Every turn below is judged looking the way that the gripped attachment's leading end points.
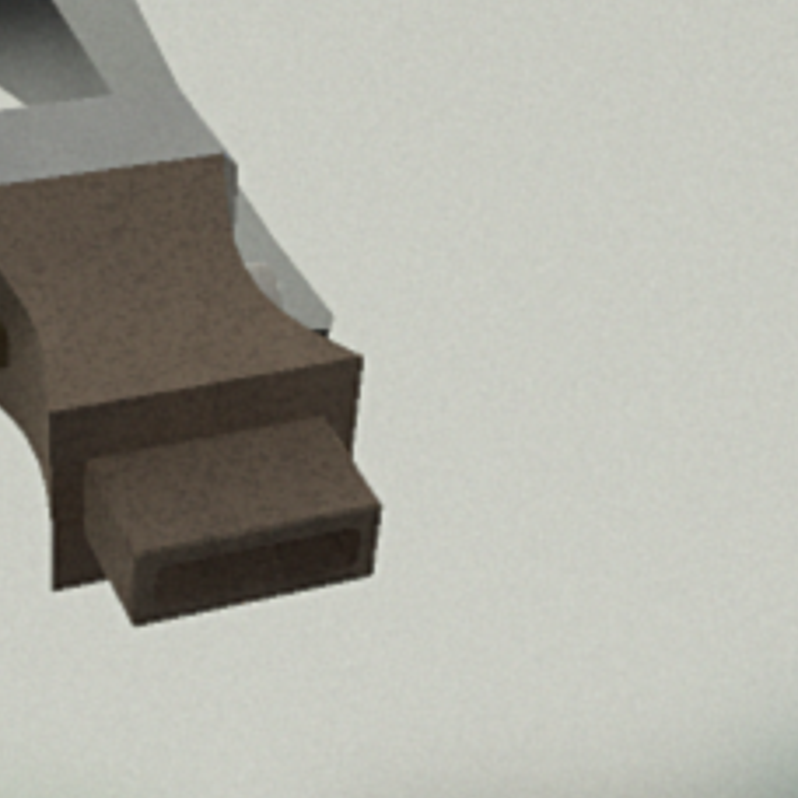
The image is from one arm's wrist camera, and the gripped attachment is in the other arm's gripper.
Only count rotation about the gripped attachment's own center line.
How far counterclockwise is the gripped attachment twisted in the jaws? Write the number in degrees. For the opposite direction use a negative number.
-14
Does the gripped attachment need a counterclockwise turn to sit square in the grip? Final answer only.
yes
